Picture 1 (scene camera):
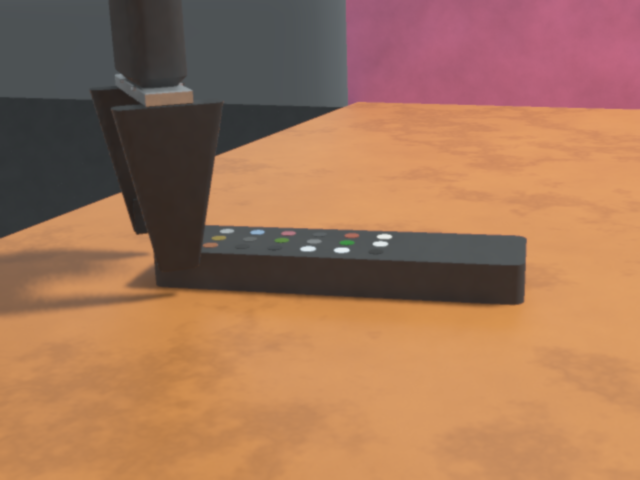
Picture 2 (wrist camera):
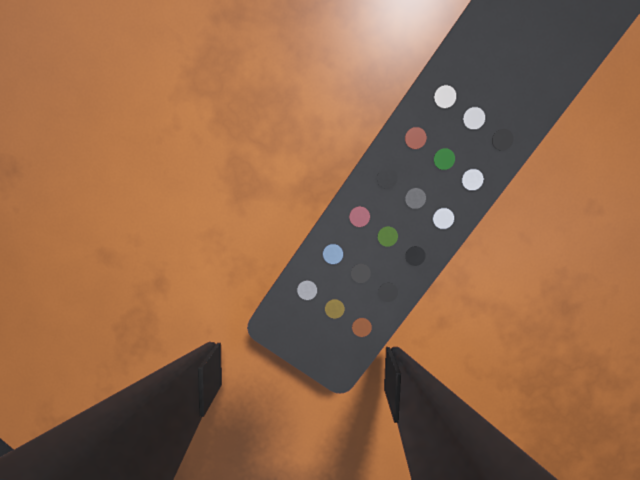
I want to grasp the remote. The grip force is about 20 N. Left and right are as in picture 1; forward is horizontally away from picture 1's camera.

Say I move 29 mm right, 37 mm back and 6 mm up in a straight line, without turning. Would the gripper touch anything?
Yes
